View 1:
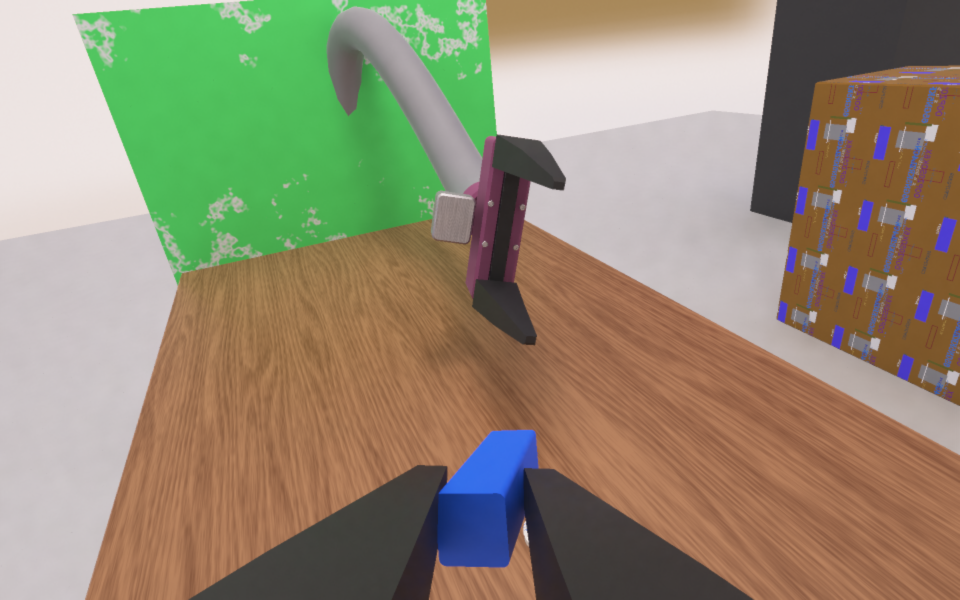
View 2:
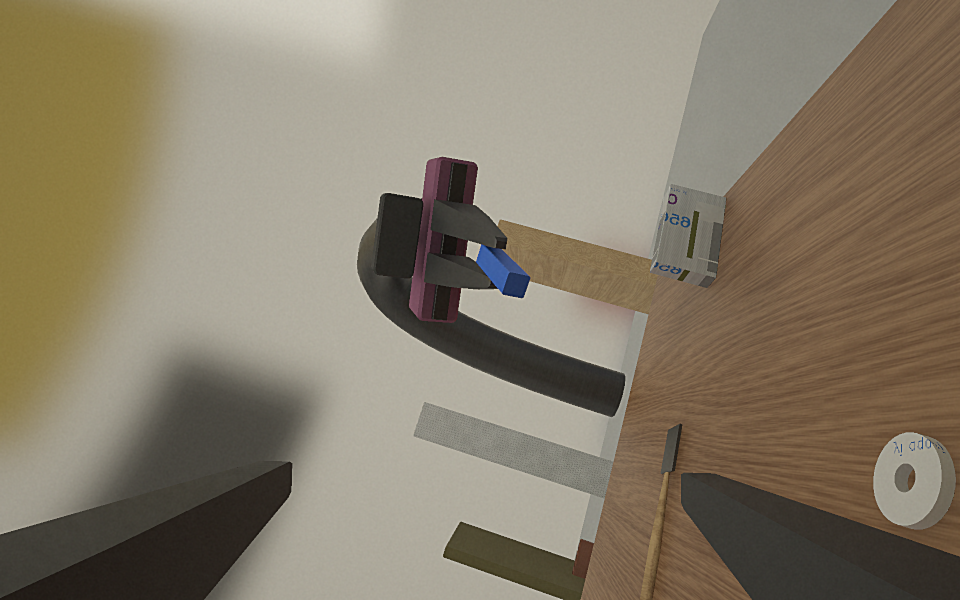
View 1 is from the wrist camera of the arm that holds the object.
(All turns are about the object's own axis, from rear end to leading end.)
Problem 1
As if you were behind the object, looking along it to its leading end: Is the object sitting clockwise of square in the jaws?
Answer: no
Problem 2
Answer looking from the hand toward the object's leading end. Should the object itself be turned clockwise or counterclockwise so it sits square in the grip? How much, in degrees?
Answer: clockwise, 6 degrees
